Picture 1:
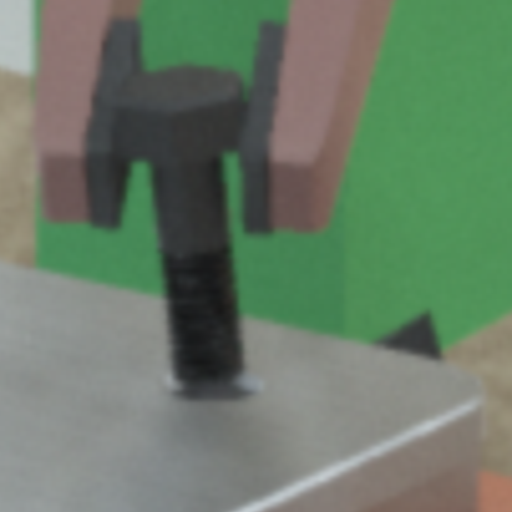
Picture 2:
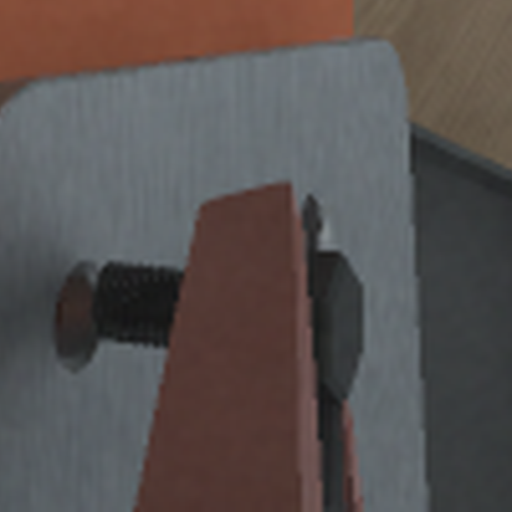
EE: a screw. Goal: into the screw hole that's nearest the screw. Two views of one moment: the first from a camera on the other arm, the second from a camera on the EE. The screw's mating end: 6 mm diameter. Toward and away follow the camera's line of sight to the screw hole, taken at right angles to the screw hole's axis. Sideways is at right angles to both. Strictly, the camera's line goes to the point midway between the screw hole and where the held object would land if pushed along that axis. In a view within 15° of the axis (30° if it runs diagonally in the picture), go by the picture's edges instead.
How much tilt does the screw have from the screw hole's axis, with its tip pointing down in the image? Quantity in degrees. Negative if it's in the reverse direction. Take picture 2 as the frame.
-1
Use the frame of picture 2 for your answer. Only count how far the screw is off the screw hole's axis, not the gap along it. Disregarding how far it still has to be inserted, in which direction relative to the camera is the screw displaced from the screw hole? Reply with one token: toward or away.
away
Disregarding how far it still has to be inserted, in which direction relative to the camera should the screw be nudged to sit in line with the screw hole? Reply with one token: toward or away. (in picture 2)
toward
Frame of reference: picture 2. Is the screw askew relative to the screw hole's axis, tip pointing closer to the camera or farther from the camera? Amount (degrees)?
7° closer
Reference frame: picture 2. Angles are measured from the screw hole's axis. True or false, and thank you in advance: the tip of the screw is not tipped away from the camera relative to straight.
True
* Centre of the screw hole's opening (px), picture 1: (211, 384)
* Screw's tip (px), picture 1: (209, 374)
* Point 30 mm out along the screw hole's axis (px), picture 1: (212, 9)
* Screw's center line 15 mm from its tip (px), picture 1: (189, 194)
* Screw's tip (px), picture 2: (104, 300)
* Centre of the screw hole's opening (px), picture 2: (81, 315)
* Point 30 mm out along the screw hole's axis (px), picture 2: (378, 345)
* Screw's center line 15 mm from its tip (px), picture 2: (254, 317)
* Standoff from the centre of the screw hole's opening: 1 mm
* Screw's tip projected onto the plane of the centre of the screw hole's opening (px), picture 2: (91, 298)
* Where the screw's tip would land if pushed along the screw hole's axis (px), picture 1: (209, 392)
